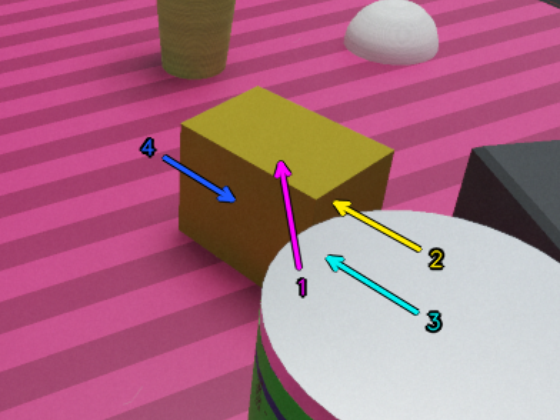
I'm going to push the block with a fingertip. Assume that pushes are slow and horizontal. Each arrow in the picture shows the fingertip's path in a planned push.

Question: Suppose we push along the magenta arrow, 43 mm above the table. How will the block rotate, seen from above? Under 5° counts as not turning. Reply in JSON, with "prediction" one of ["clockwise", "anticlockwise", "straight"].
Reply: {"prediction": "anticlockwise"}
